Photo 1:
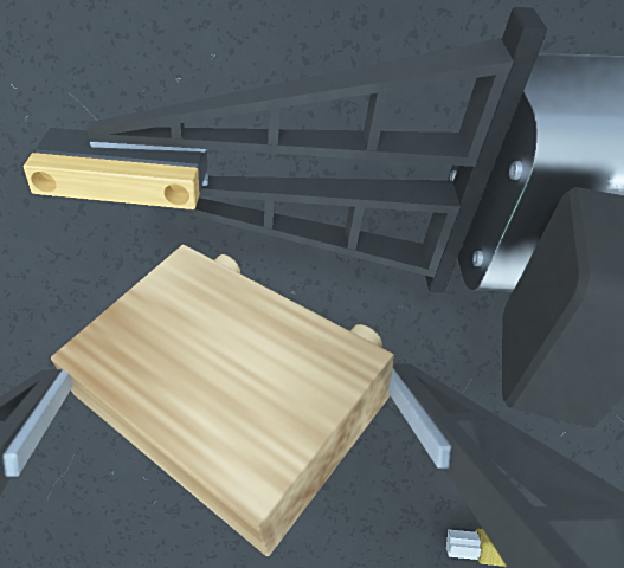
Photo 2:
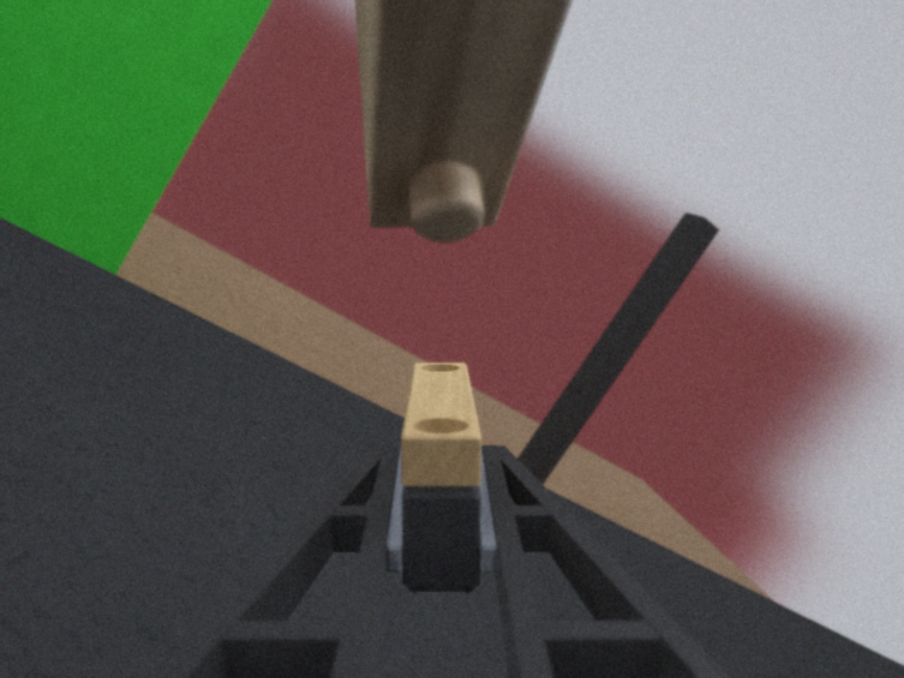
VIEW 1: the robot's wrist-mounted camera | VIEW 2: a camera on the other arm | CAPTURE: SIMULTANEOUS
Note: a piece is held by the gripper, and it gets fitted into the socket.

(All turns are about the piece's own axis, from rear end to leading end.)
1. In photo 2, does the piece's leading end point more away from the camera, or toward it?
Toward
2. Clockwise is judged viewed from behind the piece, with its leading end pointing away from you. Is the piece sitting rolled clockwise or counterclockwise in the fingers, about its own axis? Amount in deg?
12 deg counterclockwise
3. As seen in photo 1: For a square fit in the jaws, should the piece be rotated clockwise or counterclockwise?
Clockwise
